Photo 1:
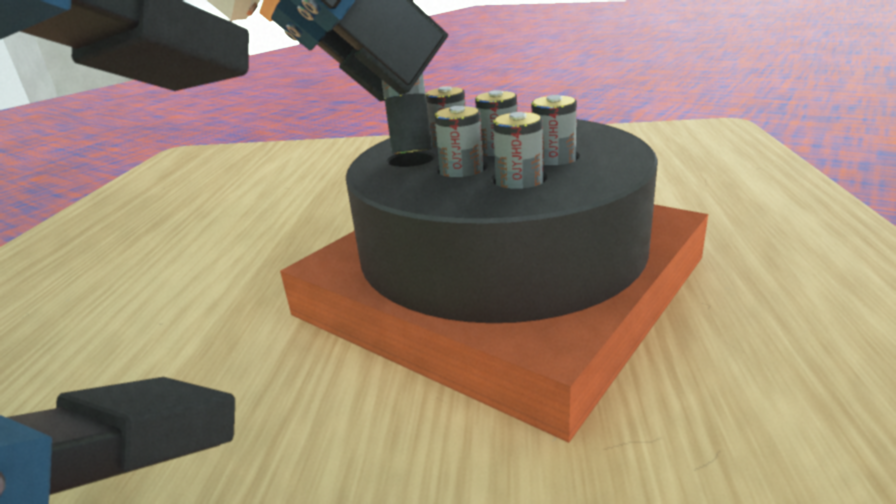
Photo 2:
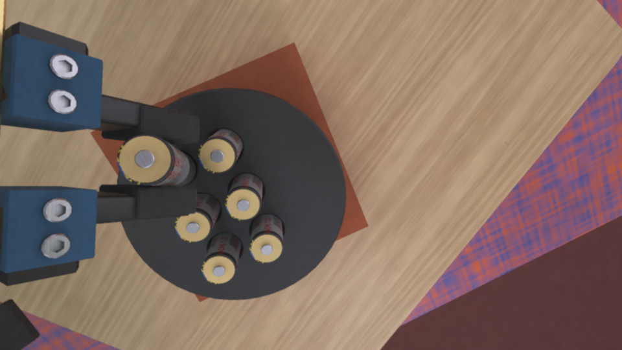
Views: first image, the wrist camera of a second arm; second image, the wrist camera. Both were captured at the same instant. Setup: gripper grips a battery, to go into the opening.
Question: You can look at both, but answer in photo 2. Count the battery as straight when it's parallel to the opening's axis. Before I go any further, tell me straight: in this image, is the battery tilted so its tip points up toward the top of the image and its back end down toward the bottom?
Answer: No

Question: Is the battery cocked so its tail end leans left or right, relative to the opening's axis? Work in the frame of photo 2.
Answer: Right

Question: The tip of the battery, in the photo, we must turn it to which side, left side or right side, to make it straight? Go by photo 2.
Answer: right
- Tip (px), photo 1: (412, 151)
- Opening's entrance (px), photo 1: (410, 158)
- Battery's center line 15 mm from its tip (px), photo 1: (406, 107)
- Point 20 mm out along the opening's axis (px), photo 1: (404, 101)
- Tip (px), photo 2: (178, 169)
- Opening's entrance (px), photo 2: (178, 167)
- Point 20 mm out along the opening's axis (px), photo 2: (163, 180)
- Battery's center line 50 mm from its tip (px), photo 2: (145, 159)
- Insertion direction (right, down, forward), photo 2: [-0.13, -0.26, 0.96]
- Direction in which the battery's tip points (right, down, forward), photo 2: [-0.23, 0.04, 0.97]
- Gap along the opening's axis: 2.4 mm
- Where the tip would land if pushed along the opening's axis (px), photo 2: (179, 168)
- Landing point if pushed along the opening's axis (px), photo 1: (412, 158)

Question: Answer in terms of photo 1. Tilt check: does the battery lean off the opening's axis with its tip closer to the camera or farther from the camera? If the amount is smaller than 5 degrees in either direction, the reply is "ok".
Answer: Closer

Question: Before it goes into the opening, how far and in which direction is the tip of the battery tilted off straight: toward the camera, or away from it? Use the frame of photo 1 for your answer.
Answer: 18.4° toward the camera
